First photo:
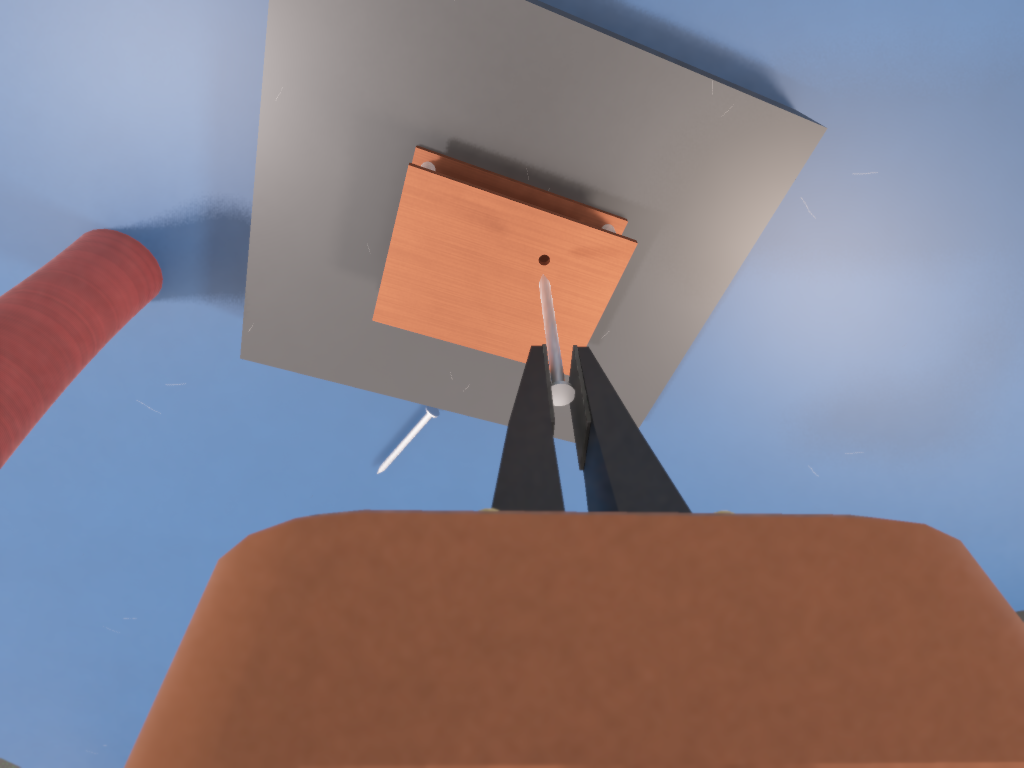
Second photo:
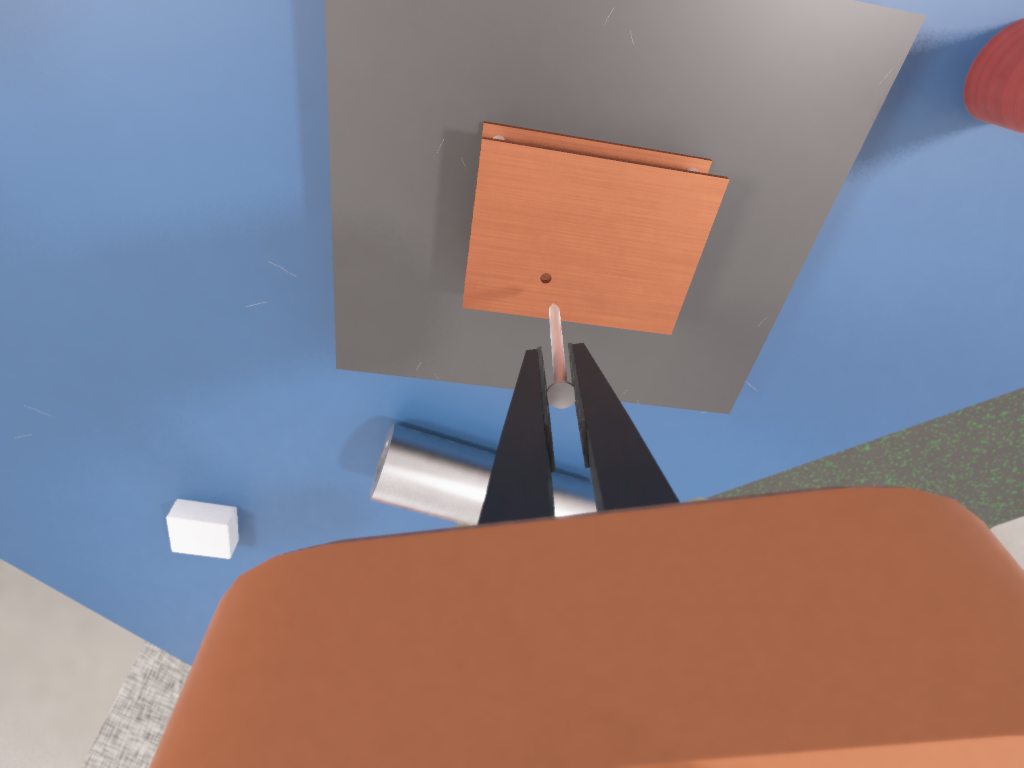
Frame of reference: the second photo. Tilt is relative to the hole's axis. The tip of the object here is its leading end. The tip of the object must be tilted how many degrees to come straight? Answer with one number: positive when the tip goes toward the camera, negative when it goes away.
+5°
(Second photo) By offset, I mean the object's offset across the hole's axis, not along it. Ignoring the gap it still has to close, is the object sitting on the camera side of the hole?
No
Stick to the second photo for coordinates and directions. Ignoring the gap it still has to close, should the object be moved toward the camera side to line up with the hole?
Yes
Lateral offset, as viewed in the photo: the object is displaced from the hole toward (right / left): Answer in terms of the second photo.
Right
